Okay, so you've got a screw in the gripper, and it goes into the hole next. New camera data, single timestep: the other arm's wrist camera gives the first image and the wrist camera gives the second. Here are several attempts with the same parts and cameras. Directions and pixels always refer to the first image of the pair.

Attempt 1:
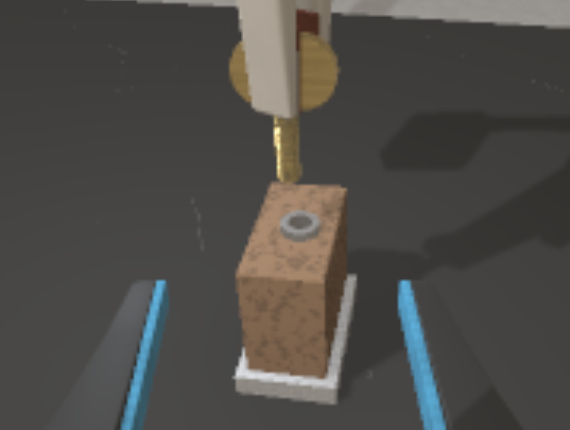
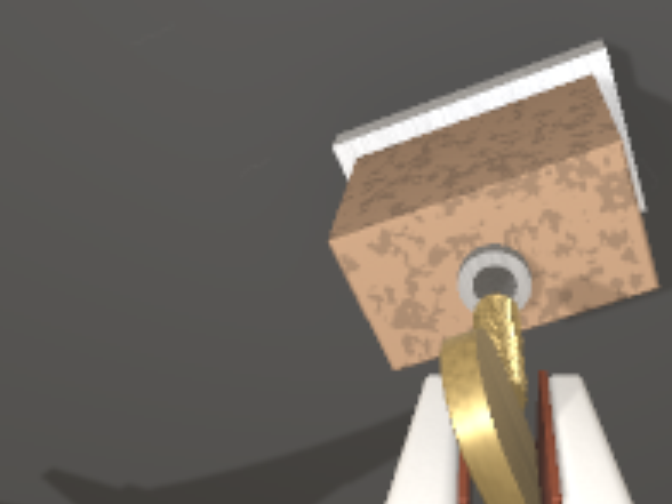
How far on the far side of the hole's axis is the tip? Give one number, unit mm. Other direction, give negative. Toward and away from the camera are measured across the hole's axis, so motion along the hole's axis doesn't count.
1.9
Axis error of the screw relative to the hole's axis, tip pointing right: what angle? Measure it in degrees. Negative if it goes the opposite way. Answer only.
0.0
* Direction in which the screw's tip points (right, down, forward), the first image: [0.05, 0.75, 0.65]

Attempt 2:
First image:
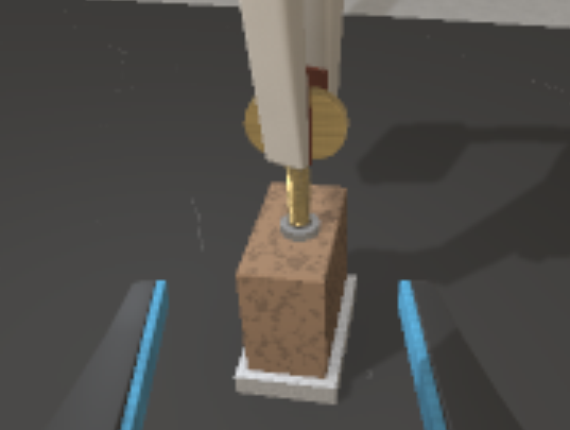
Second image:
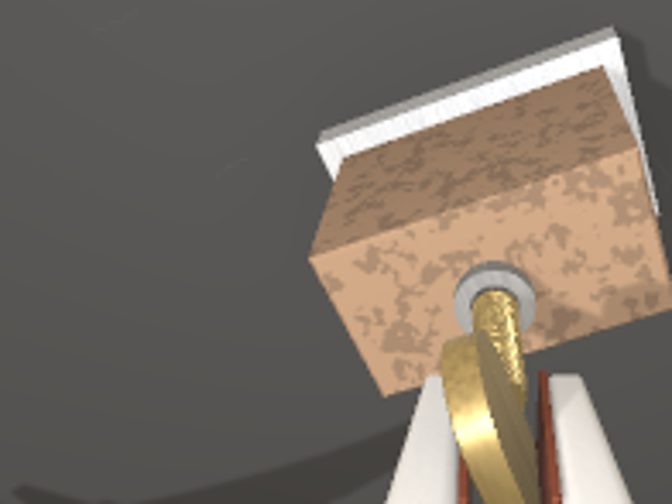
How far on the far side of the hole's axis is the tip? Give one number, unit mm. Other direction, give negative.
0.1
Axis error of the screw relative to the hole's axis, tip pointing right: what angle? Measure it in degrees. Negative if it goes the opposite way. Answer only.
-0.2
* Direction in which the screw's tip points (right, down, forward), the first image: [0.05, 0.76, 0.65]

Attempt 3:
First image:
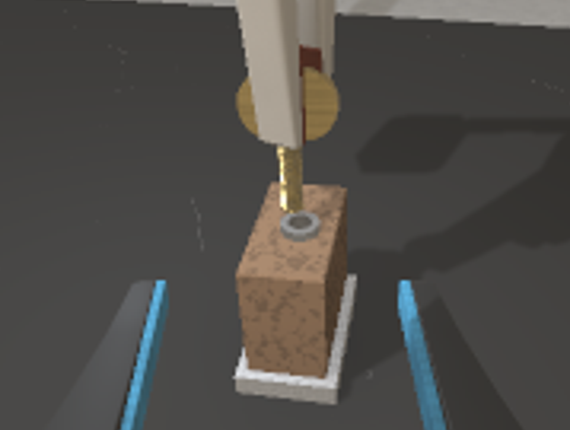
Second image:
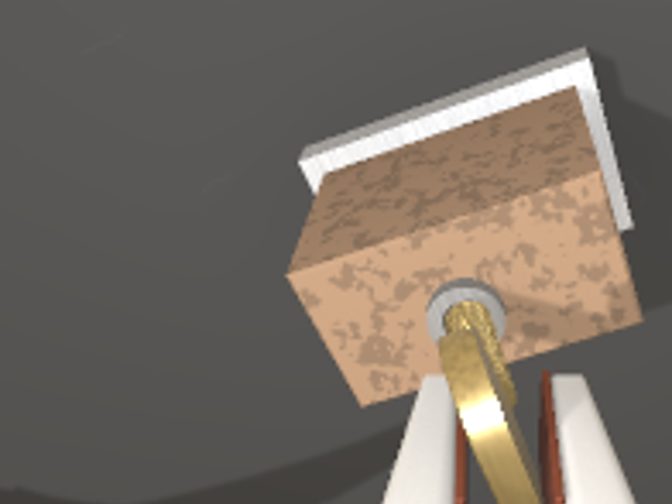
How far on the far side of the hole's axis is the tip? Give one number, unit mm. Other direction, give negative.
2.0
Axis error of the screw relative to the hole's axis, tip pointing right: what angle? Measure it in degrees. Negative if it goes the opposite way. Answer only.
-0.1
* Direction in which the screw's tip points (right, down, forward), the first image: [0.05, 0.84, 0.54]

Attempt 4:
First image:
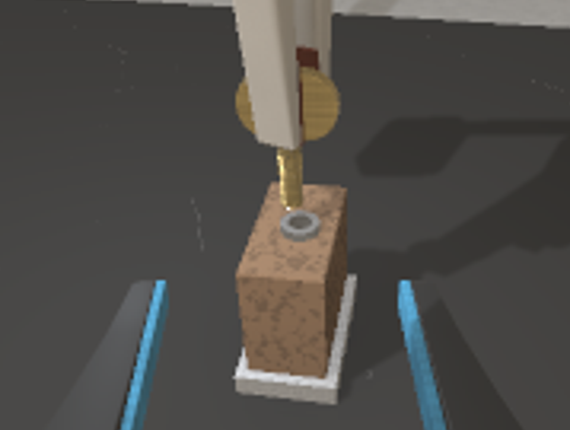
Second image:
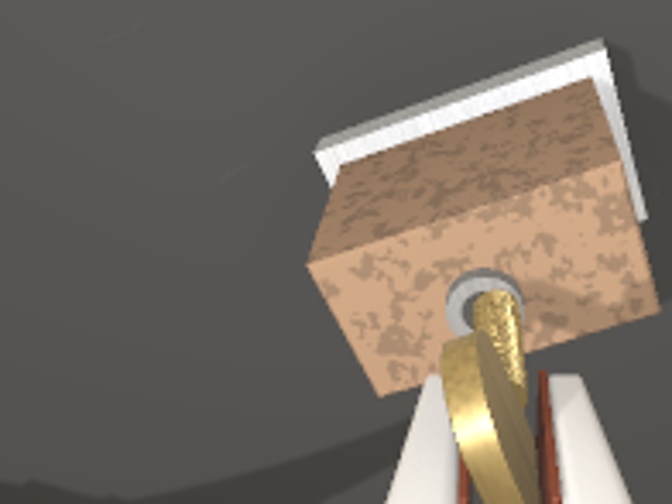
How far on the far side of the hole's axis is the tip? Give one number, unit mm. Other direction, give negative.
3.7
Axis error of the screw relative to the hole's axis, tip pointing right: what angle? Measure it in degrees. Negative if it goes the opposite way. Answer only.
0.1
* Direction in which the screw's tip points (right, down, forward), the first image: [0.05, 0.76, 0.65]
